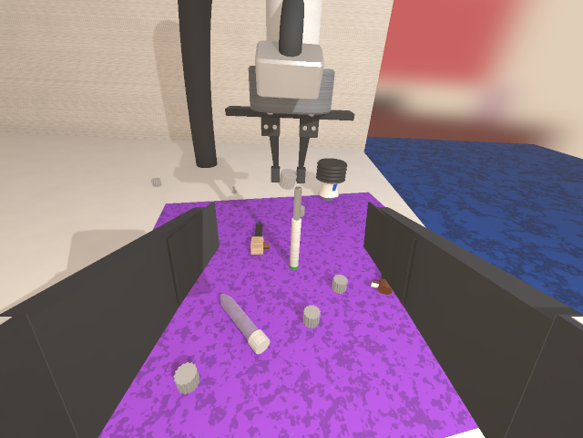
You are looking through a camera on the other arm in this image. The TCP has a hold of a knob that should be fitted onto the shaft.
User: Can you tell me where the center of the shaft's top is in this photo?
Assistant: (298, 187)
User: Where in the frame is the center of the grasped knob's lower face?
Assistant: (286, 184)
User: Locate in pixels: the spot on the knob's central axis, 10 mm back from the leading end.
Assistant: (288, 177)
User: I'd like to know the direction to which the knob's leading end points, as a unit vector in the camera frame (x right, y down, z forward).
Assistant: [-0.22, 0.66, 0.72]
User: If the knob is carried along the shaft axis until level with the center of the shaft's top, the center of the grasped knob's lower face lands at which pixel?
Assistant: (286, 187)
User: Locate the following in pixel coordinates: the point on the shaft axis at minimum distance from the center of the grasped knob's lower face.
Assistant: (298, 184)
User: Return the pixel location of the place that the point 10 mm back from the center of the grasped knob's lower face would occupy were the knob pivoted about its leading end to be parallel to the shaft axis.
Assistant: (286, 175)
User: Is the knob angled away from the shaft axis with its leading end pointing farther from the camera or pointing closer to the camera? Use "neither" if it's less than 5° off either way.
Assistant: farther
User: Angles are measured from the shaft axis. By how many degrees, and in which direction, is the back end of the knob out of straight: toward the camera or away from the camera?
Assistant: 16°, toward the camera
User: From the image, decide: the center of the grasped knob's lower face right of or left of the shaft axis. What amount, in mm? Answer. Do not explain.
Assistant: left, 13.0 mm
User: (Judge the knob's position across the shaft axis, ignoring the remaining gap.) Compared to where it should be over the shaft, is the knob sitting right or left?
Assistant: left
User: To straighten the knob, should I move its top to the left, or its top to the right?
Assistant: Top to the left
